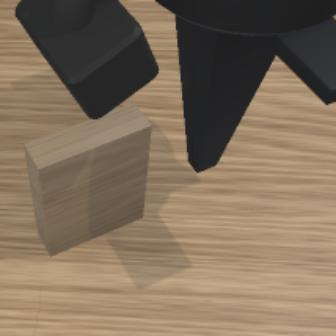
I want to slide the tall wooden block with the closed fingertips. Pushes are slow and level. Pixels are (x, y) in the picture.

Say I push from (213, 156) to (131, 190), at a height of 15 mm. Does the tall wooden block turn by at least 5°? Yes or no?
No

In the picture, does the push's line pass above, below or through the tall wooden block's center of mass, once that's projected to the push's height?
Through it

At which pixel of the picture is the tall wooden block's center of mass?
(89, 184)

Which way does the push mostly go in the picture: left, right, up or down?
left
